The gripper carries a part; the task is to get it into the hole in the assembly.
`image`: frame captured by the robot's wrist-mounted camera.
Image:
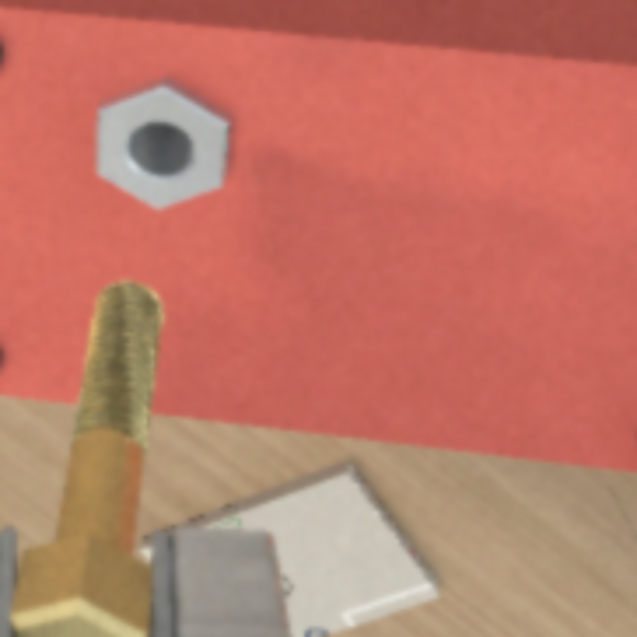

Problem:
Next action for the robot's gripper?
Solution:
Tilt the part's rear end 2° toward the viewer, pivoting on its tip. Shift the part 0.9 mm to the right. Then guide it straight in.
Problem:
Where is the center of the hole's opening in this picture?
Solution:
(160, 151)
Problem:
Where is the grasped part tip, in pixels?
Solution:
(130, 304)
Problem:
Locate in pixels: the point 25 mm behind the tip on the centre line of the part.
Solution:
(90, 567)
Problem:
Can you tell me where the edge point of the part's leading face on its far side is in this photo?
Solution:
(127, 329)
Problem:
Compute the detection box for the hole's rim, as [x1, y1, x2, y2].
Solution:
[127, 123, 193, 178]
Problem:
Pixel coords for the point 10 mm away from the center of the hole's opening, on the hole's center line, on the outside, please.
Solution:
(151, 218)
